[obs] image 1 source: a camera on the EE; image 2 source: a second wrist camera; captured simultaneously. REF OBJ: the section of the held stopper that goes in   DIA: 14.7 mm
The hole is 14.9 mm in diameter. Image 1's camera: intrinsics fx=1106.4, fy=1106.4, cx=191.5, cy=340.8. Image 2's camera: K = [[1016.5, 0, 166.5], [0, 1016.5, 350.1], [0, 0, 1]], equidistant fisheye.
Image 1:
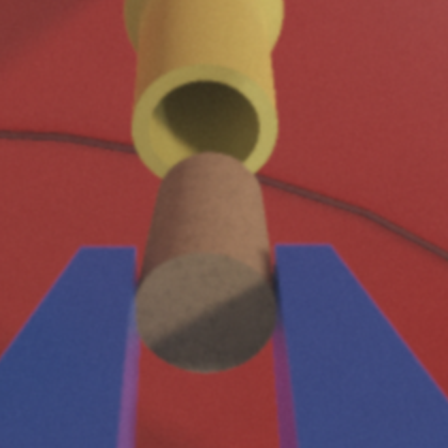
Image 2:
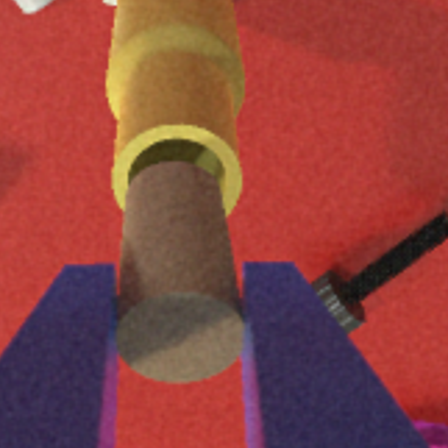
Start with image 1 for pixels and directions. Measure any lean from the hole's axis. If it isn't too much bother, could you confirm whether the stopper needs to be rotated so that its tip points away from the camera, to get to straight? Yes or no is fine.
No
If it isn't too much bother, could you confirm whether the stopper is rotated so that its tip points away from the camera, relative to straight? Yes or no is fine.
Yes
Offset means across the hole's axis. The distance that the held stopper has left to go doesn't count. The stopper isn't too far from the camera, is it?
Yes, it is.
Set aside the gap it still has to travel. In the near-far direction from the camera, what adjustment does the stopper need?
Move it nearer the camera.
